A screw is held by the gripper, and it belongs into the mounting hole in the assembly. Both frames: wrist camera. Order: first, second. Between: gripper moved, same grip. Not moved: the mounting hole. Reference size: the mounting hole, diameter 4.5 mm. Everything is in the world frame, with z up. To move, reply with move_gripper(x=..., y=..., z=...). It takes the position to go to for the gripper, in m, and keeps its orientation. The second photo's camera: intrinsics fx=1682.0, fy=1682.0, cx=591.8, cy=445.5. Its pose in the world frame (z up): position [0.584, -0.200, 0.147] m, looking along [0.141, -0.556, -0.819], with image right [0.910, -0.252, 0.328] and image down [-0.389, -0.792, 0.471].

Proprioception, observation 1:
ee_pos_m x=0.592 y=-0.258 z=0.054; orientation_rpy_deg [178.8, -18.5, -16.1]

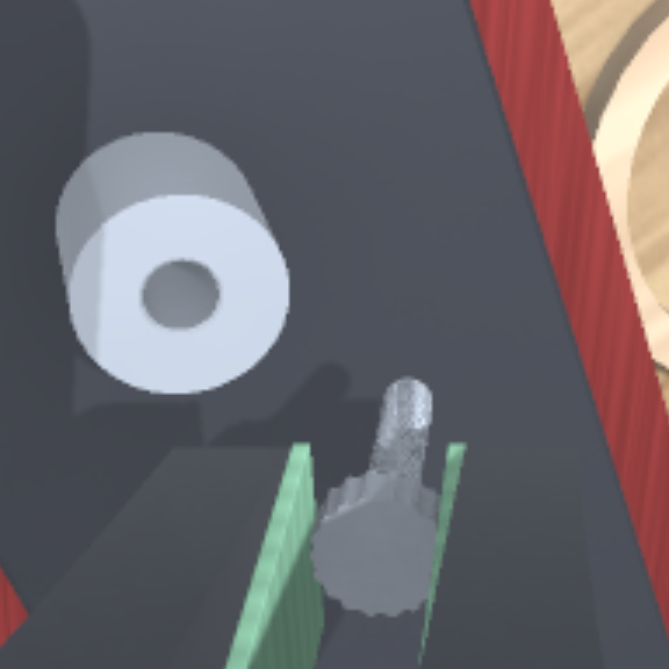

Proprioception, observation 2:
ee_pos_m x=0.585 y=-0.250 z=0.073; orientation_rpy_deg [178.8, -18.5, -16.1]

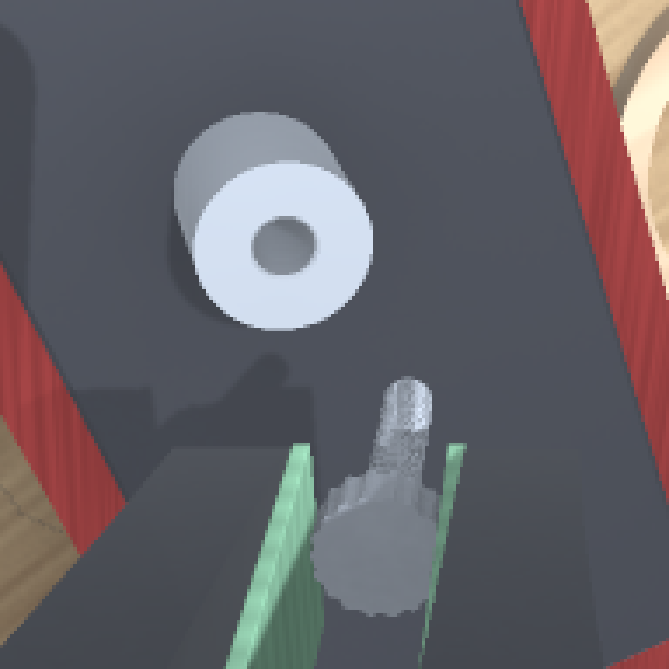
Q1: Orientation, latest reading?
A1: [178.8, -18.5, -16.1]

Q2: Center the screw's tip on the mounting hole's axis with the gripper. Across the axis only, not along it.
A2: move_gripper(x=0.582, y=-0.250, z=0.073)

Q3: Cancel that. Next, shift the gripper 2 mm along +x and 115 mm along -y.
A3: move_gripper(x=0.587, y=-0.365, z=0.073)
